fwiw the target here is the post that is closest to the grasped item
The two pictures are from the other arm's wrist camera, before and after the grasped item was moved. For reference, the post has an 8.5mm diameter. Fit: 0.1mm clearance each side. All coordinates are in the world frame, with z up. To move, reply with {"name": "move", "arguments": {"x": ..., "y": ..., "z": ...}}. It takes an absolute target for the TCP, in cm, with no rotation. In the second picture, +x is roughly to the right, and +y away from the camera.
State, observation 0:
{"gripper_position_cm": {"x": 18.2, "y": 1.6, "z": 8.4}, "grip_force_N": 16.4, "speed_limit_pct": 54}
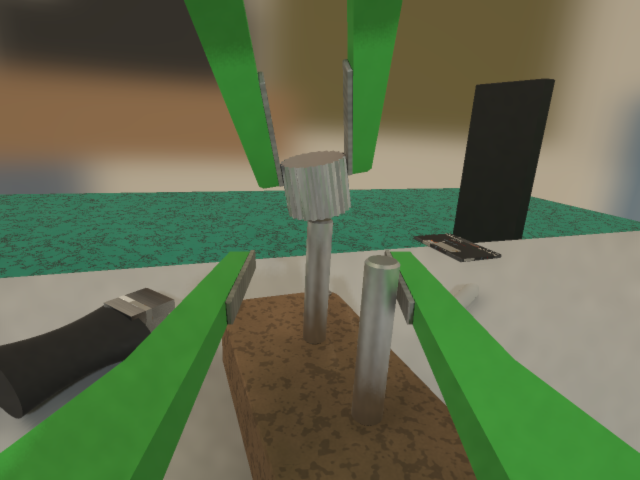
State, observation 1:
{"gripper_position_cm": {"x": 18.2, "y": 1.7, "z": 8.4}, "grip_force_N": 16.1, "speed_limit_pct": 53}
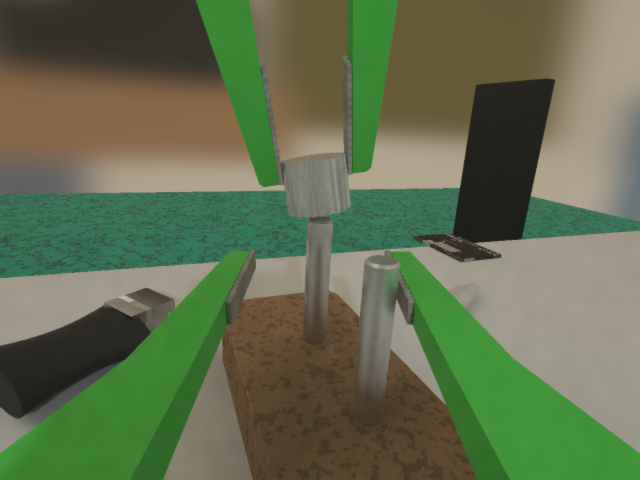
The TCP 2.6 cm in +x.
{"name": "move", "arguments": {"x": 20.8, "y": 1.7, "z": 8.4}}
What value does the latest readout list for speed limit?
53%
